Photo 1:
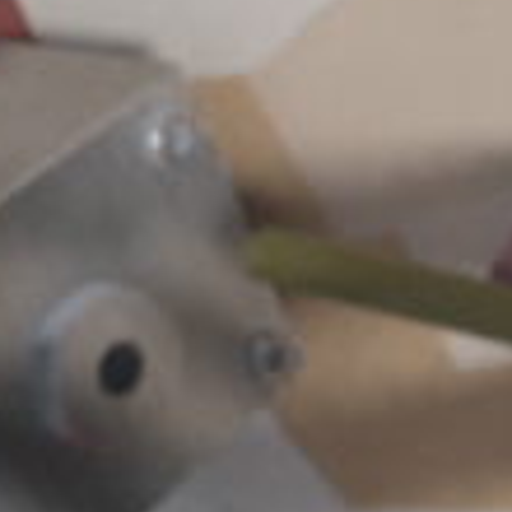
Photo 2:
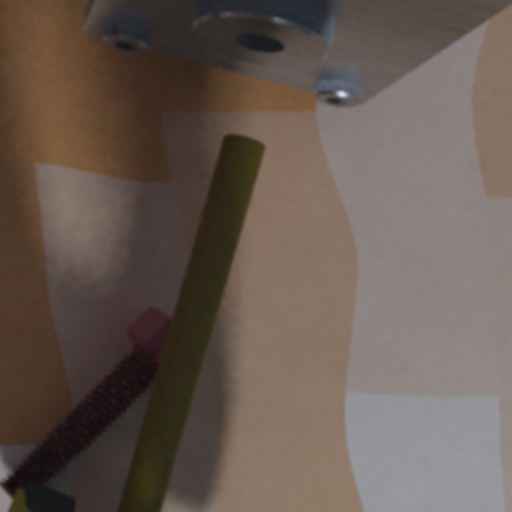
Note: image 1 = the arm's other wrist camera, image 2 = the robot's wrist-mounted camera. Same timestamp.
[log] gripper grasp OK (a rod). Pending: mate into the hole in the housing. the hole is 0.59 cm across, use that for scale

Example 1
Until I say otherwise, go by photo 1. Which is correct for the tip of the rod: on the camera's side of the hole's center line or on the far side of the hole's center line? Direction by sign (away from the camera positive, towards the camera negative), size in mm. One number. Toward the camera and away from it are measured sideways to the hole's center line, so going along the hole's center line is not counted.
8.0

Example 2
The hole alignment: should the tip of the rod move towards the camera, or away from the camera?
towards

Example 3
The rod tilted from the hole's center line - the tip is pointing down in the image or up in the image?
up

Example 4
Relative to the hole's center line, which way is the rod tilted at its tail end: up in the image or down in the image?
down

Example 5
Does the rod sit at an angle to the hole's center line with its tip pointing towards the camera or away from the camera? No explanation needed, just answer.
towards

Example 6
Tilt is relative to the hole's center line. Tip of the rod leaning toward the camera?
Yes
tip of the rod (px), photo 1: (264, 255)
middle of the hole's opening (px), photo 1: (121, 368)
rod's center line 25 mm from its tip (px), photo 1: (462, 304)
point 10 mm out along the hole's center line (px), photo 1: (193, 386)
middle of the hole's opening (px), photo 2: (259, 43)
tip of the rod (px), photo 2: (244, 142)
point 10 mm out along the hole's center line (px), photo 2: (240, 129)
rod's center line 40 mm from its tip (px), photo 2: (159, 440)
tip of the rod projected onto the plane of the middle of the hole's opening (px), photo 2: (257, 86)
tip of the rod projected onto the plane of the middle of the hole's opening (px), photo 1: (213, 245)
